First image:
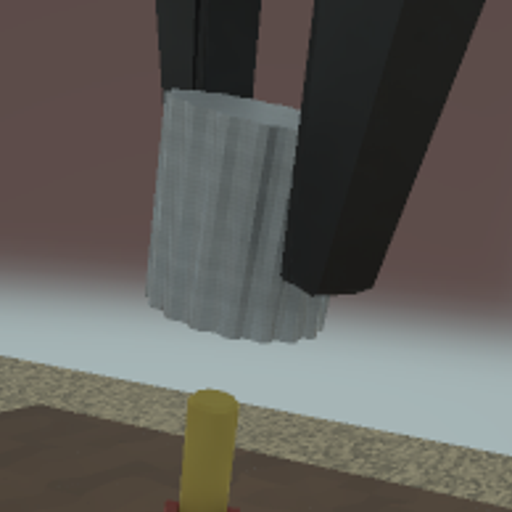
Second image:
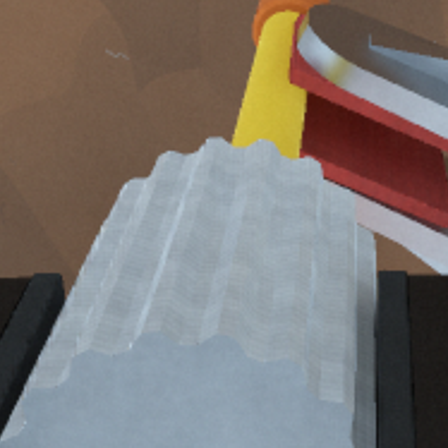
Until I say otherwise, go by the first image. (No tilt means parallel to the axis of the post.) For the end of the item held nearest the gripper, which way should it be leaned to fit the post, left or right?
left

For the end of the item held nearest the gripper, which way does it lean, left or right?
right

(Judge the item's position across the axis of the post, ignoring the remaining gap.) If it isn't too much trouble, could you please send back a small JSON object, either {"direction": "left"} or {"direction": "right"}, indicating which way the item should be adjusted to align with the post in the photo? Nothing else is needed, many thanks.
{"direction": "left"}

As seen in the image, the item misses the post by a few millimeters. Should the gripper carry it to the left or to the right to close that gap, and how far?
To the left, 1.5 mm

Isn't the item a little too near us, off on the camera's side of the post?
No
